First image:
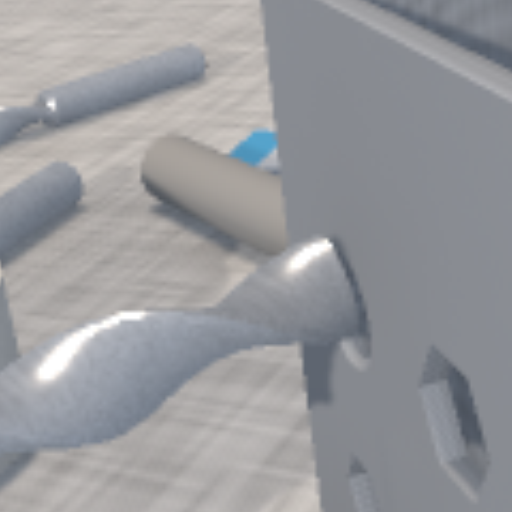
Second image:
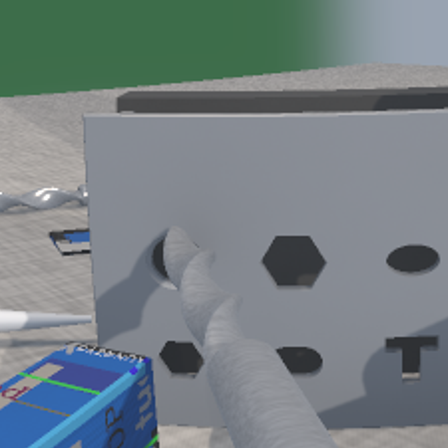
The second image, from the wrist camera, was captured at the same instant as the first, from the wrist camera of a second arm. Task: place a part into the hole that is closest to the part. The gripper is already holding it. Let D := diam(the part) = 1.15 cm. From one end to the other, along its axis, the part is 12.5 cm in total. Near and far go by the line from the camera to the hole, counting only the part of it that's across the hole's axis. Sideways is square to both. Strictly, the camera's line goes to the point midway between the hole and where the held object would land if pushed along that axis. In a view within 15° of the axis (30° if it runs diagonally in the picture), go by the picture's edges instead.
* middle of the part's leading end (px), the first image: (336, 285)
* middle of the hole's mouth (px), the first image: (346, 308)
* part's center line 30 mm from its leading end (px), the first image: (90, 384)
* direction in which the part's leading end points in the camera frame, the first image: [0.77, -0.29, 0.57]
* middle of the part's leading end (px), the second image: (183, 246)
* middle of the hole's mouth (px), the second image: (174, 262)
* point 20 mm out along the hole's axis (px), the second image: (157, 291)
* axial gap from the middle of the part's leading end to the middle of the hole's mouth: 1.7 mm
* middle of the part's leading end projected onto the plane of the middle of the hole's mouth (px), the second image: (185, 244)
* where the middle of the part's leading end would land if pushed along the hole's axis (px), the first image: (351, 281)
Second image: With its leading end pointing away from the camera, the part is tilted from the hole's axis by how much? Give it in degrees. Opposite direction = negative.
10
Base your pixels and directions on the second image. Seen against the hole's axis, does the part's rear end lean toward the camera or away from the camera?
toward
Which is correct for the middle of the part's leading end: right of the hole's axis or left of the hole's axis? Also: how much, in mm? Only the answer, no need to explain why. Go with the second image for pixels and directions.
0.0 mm
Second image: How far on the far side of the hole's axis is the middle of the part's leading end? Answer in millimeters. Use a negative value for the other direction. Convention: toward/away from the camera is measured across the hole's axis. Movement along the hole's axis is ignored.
-5.2
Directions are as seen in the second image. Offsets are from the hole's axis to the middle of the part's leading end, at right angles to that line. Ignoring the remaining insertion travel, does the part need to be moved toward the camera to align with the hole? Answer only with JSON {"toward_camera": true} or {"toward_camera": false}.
{"toward_camera": false}
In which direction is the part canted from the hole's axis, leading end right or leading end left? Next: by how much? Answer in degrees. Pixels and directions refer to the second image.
left, 15°
